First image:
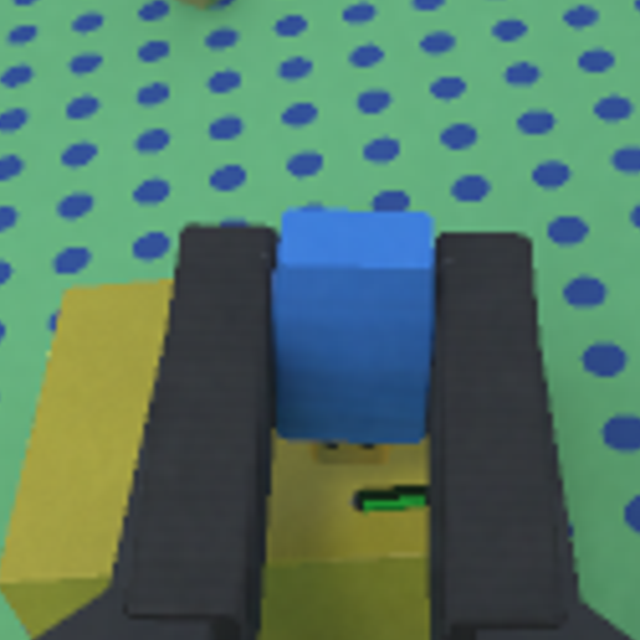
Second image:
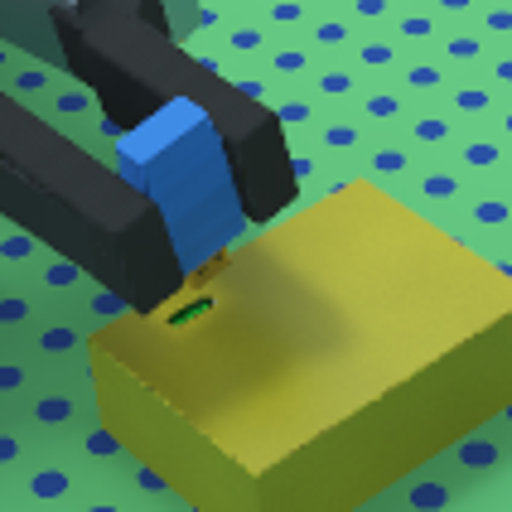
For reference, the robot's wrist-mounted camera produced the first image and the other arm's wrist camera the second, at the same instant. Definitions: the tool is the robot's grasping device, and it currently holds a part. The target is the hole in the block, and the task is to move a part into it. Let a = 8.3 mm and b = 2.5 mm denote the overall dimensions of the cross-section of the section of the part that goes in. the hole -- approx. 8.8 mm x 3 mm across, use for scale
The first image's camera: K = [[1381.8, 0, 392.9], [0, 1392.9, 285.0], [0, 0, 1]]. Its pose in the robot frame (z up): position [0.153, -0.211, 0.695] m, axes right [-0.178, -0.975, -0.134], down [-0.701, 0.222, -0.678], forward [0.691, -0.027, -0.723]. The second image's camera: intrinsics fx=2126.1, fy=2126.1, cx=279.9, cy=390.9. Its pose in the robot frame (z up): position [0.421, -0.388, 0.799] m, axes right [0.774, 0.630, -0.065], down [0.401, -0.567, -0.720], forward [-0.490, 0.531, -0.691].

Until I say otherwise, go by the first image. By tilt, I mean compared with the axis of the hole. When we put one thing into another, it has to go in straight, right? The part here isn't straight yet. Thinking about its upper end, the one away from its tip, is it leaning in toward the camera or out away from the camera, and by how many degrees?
In toward the camera, 2.5 degrees.

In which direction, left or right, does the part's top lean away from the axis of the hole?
right

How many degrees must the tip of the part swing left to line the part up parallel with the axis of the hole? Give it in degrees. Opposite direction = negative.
-9.7

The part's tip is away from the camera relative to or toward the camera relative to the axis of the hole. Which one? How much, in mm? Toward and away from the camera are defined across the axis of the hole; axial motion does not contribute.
2.0 mm away

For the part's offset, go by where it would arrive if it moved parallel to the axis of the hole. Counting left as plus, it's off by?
3.2 mm

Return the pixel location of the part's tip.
(350, 455)

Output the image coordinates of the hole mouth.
(392, 498)

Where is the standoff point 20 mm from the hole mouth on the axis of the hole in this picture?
(364, 378)

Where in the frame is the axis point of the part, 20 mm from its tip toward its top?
(353, 327)

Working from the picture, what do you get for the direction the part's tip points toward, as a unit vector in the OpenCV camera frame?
[-0.04, 0.68, 0.73]

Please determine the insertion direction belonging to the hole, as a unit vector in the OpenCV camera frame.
[0.13, 0.68, 0.72]

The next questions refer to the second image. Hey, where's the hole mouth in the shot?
(190, 311)

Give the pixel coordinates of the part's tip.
(209, 274)

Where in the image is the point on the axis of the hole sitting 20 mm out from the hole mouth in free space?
(178, 213)

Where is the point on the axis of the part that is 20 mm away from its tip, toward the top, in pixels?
(179, 185)

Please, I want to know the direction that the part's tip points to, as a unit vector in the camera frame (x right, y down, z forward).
[0.20, 0.63, 0.75]

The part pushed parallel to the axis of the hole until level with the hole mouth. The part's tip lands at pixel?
(213, 304)

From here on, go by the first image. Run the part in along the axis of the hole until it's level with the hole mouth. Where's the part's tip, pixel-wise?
(359, 490)
